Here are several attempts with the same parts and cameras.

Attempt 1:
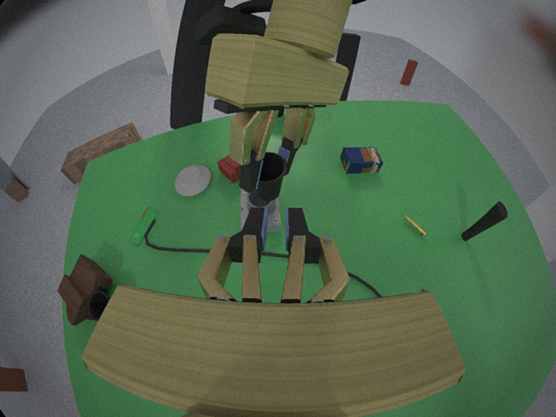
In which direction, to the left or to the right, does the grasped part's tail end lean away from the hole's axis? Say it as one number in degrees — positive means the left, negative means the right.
1
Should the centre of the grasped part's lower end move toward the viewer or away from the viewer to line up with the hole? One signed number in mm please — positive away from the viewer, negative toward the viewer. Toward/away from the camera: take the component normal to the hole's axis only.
5
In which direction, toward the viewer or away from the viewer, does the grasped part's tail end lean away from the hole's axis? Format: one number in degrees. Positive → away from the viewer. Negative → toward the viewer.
0
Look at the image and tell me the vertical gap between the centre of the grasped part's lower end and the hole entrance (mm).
15 mm

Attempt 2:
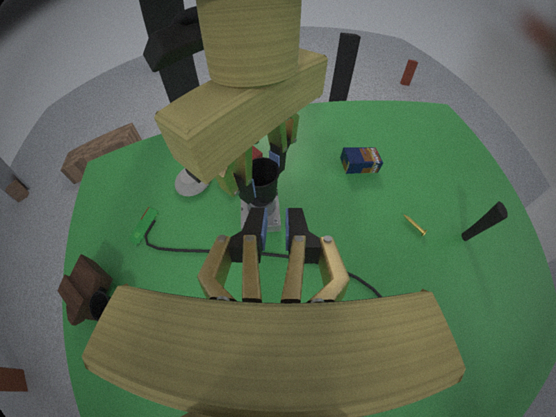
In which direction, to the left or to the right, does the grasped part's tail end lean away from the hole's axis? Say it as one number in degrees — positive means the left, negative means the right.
5
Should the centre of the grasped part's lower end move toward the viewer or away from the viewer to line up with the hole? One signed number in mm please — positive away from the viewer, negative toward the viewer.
-1
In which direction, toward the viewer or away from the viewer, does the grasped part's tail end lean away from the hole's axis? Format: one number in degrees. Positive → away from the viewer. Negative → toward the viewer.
-1
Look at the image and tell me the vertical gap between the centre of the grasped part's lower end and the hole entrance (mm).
3 mm

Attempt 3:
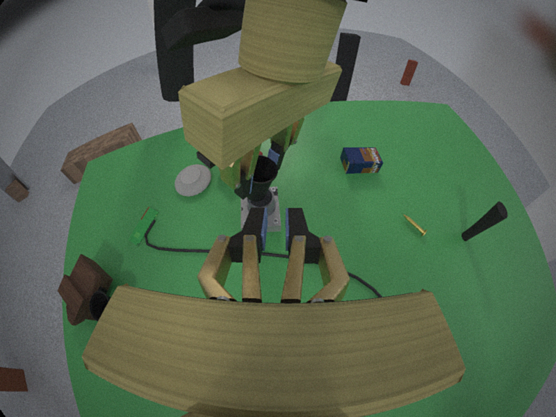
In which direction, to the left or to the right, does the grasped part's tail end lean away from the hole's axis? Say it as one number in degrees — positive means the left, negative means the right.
-10
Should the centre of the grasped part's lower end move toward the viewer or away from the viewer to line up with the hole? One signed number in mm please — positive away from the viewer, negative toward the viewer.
-3
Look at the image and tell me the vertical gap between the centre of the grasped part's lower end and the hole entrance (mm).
5 mm

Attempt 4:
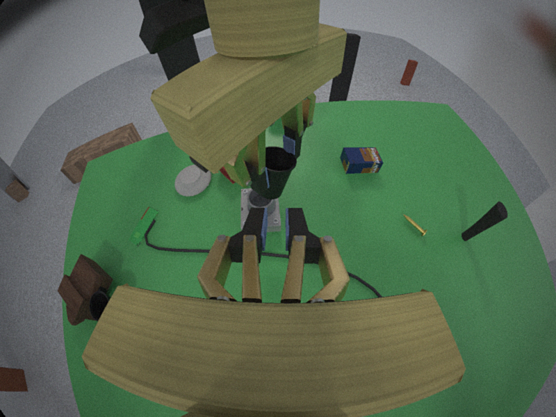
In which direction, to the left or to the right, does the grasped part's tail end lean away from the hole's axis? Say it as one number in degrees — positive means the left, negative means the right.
-10
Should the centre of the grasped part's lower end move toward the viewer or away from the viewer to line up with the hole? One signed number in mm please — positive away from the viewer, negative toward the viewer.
11
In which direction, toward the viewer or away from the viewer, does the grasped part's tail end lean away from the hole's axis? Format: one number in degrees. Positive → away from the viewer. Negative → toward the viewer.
9
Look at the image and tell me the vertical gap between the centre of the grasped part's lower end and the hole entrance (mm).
26 mm

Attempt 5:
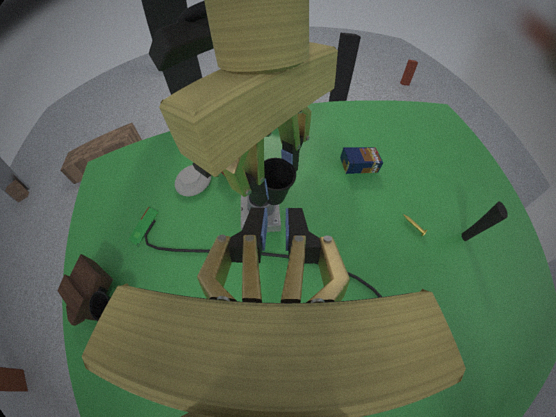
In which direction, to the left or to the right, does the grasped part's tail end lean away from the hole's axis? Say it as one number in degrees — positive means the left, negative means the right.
-3
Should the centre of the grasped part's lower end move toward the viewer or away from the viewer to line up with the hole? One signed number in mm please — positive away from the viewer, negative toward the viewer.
7
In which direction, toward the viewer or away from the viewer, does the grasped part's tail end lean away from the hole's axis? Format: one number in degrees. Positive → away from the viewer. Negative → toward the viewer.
-4
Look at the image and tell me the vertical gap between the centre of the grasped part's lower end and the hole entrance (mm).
11 mm

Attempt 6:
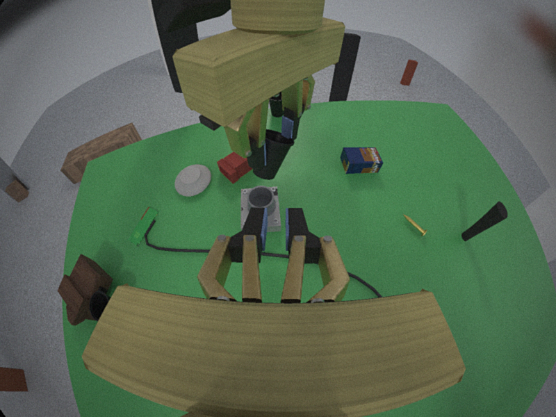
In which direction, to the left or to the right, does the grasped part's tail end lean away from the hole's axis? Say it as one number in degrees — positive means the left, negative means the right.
-20
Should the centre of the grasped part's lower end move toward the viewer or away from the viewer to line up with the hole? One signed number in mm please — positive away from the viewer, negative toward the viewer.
-6
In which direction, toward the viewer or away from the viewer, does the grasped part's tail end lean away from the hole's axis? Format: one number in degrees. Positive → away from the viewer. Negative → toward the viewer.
22
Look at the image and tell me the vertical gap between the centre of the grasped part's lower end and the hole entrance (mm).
33 mm

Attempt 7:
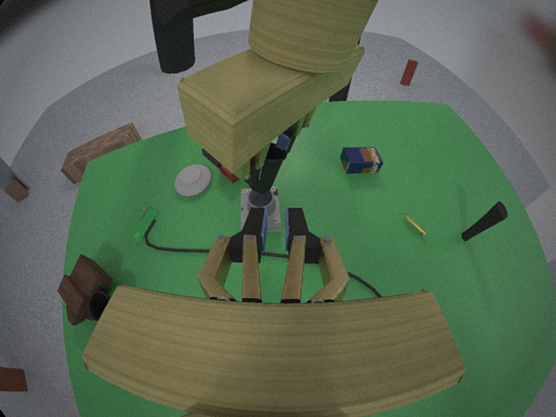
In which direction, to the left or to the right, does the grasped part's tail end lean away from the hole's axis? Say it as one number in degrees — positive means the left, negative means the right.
-15
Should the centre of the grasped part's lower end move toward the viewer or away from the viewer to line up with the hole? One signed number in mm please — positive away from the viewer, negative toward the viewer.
3
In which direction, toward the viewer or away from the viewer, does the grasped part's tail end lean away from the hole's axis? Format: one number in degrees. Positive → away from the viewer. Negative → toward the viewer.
16
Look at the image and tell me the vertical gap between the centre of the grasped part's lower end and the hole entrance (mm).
26 mm

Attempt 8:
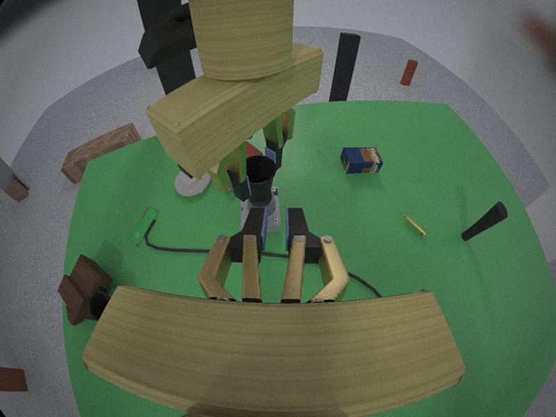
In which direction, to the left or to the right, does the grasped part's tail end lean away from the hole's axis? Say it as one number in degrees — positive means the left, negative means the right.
0
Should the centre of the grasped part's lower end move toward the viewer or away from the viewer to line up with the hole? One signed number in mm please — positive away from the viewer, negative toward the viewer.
0
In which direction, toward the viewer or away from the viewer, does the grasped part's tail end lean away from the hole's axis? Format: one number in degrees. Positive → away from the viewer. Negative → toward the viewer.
0
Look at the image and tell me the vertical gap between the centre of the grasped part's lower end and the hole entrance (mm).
8 mm
